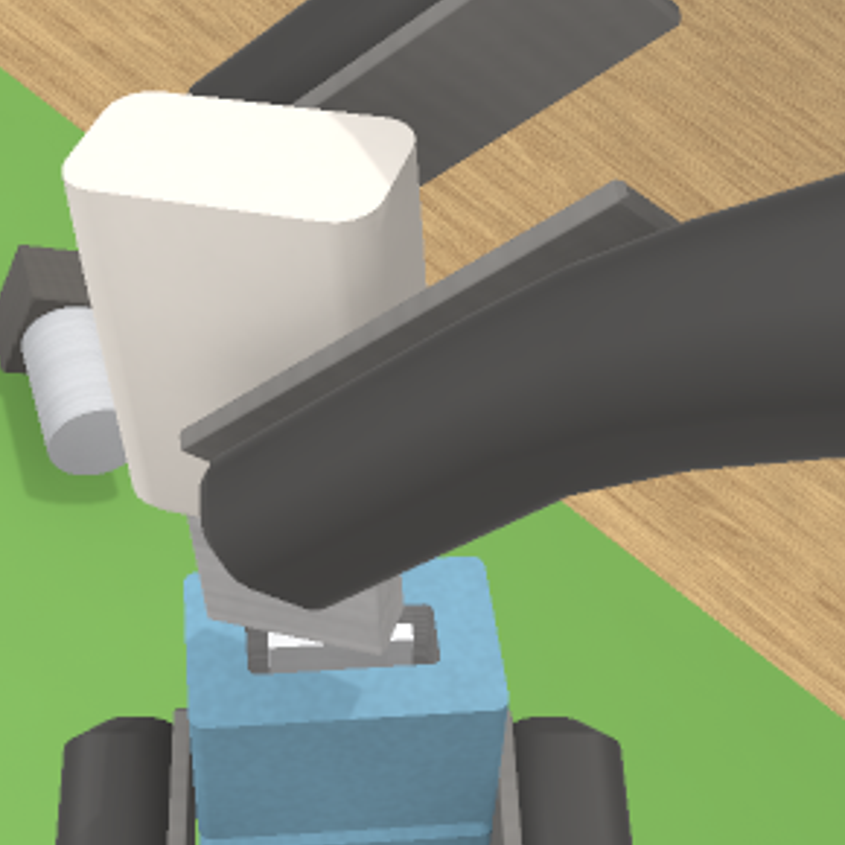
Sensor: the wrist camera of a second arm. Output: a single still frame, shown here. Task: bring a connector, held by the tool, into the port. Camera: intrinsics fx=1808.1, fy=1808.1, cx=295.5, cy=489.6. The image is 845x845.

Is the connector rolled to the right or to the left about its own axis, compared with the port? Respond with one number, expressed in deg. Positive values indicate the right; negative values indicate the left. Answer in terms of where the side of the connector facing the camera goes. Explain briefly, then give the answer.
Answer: Across its tip, its midline runs from (219, 595) to (394, 632)
Matched to the port, that would run from (212, 625) to (398, 602)
So it's rolled about 24° to the left
Answer: -24
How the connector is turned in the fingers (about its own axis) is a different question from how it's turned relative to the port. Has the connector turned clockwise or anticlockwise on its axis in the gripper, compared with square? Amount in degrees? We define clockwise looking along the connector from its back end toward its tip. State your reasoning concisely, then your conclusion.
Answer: Across its tip, its midline runs from (219, 595) to (394, 632)
Square in the fingers, that would run from (212, 623) to (399, 604)
So it's rolled about 23° clockwise
Answer: 23° clockwise
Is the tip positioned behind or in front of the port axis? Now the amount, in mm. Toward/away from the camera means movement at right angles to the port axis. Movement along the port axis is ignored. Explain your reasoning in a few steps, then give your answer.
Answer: Tip at (305, 613), port at (341, 638)
Gap along the axis ≈ 3.5 mm
Pushed straight in, it lands at (305, 648)
Its miss has a component of 9.5 px toward the viewer
Scale that way ≈ 12.06 px/mm
Offset = 9.5 / 12.06 = 0.8 mm
Answer: 0.8 mm in front
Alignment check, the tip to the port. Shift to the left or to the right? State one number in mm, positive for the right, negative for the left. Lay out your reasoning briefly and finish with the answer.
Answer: Tip at (305, 613), port at (341, 638)
Gap along the axis ≈ 3.5 mm
Pushed straight in, it lands at (305, 648)
Its miss has a component of 35.8 px to the left
Scale that way ≈ 15.26 px/mm
Offset = 35.8 / 15.26 = 2.3 mm
Answer: 2.3
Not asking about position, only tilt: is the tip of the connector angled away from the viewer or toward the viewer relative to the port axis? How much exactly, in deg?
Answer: 3° toward
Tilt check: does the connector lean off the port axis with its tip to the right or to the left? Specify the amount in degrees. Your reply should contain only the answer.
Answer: 5° right
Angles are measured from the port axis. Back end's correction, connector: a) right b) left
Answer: a
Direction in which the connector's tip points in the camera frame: [0.10, 0.72, 0.69]
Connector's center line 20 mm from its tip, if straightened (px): (304, 388)
